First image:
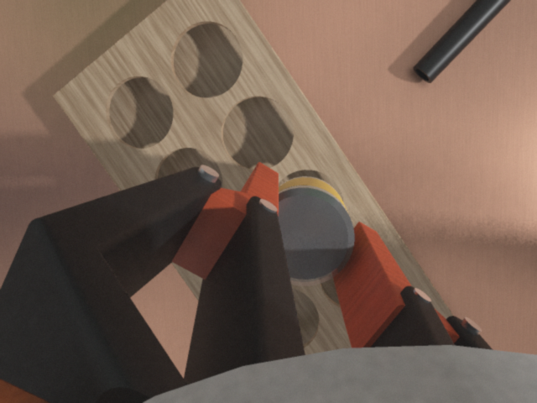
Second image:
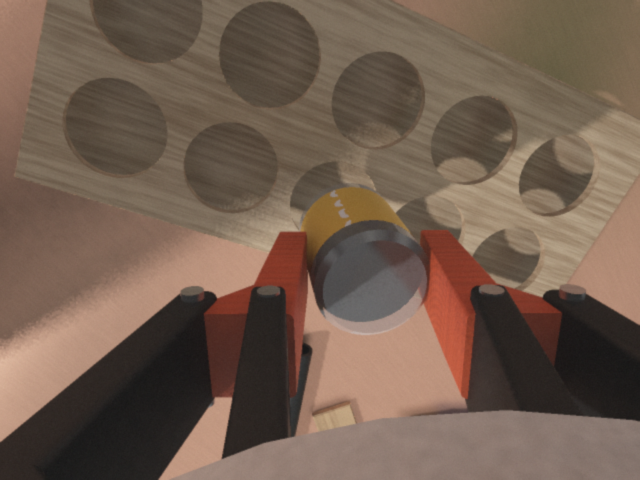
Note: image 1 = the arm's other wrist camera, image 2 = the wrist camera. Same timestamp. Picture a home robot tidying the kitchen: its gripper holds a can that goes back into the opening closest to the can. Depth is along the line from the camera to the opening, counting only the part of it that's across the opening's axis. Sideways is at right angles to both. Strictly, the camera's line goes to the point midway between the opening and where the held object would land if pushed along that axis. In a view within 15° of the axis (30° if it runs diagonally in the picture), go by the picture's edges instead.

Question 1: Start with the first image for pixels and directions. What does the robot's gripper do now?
It's lined up and straight, so guide it straight in.
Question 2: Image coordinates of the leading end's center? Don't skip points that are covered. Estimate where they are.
x=305, y=214
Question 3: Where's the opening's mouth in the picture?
x=306, y=206
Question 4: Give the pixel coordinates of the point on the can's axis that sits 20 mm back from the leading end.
x=304, y=224
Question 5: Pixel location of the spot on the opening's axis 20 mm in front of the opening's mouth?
x=305, y=213
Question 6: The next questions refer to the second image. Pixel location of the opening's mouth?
x=333, y=204
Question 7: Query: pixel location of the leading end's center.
x=345, y=226
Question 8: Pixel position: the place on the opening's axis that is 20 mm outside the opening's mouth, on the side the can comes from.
x=344, y=225
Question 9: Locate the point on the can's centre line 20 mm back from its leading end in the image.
x=357, y=252
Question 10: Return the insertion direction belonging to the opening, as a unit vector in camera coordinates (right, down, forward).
[-0.13, -0.42, 0.90]
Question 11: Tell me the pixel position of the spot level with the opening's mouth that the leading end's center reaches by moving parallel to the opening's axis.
x=333, y=203
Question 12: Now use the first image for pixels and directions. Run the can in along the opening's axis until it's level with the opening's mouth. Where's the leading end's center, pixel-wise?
x=306, y=206
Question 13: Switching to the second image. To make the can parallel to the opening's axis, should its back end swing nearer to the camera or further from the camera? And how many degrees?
Further, 0.4°
